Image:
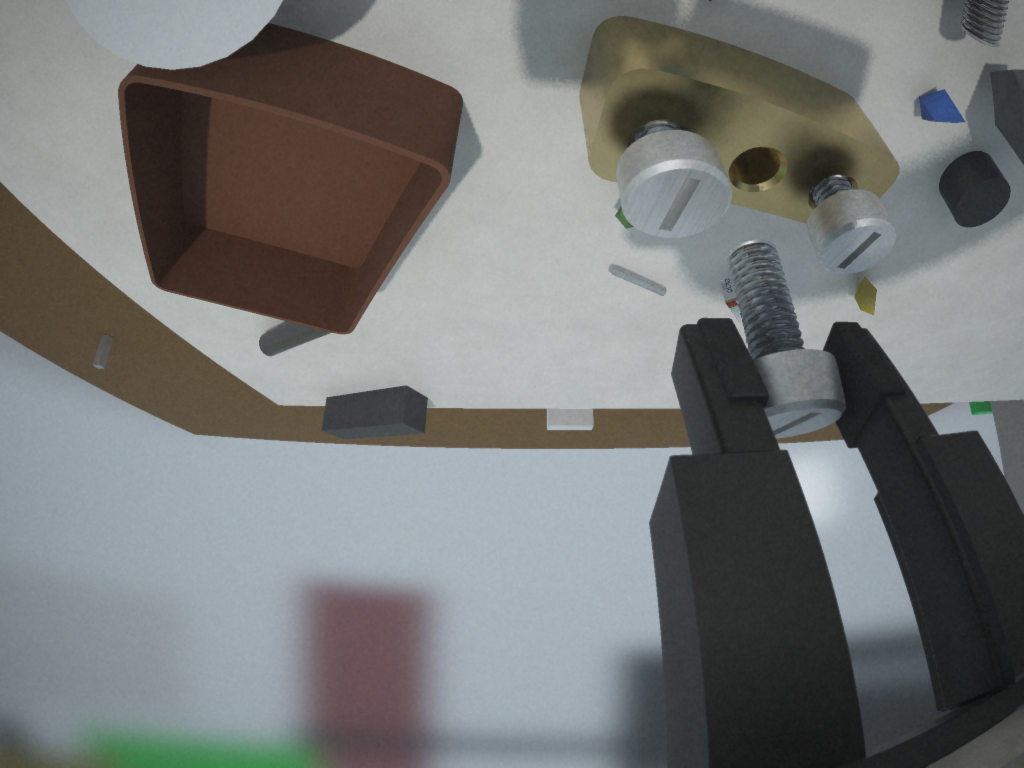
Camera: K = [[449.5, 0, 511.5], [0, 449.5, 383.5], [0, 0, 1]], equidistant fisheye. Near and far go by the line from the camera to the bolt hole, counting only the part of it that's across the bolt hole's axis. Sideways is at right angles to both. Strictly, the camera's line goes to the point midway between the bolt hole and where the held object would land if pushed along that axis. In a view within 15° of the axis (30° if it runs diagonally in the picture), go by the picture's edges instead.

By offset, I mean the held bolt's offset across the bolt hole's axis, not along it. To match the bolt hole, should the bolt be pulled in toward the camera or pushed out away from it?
Pulled in

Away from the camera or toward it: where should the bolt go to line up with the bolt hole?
Toward it

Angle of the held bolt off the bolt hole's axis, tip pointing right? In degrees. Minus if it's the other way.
0
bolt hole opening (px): [758, 170]
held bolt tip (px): [751, 254]
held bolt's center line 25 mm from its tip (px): [771, 329]
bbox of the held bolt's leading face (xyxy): [728, 238, 774, 268]
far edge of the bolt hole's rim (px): [764, 186]
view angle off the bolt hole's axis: 47 degrees
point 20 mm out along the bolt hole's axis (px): [777, 216]

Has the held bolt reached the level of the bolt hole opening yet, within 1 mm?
no
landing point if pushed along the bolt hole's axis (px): [727, 182]
